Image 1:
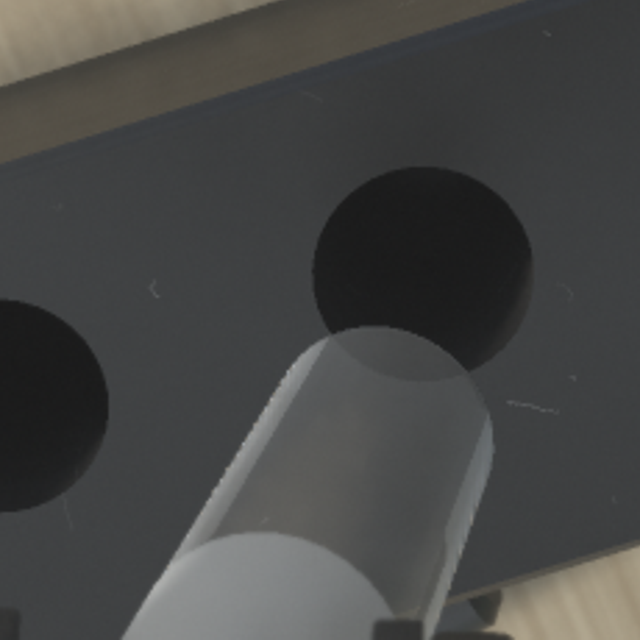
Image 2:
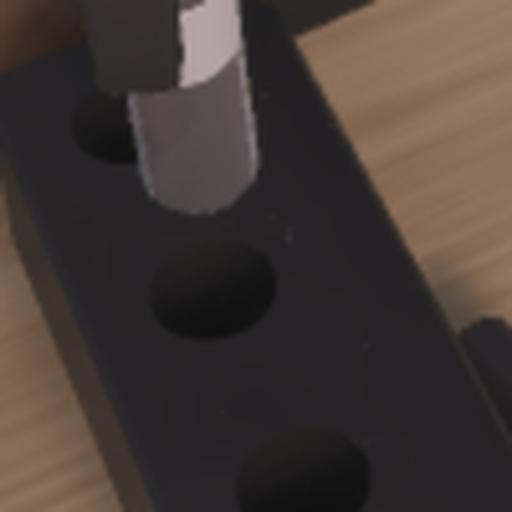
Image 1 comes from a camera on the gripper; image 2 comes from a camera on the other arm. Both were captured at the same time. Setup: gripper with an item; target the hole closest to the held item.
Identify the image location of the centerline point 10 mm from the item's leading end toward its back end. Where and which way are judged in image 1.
(343, 517)
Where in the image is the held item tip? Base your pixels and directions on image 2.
(200, 169)
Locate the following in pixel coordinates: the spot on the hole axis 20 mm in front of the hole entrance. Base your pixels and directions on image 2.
(196, 164)
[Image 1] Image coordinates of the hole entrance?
(423, 274)
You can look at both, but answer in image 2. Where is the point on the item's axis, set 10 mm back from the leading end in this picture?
(192, 115)
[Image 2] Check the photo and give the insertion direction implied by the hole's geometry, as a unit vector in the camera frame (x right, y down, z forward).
[0.00, 0.80, 0.59]
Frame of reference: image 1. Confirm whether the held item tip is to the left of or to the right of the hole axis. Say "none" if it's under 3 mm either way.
none
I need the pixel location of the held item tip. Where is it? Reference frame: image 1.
(384, 429)
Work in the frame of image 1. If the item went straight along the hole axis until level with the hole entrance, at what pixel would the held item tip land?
(400, 282)
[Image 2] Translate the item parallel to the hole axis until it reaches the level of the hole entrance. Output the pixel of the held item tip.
(217, 299)
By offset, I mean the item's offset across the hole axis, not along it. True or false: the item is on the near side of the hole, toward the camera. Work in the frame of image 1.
False
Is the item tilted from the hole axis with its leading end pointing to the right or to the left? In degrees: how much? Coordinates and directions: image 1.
right, 9°
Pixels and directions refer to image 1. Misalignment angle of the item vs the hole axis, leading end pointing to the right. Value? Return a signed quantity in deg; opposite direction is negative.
+9
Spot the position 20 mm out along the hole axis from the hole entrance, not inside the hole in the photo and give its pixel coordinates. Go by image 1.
(412, 413)
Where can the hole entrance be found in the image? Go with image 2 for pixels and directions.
(212, 289)
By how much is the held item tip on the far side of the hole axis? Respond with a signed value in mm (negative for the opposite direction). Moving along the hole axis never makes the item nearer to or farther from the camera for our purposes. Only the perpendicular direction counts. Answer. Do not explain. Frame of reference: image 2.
-1.5
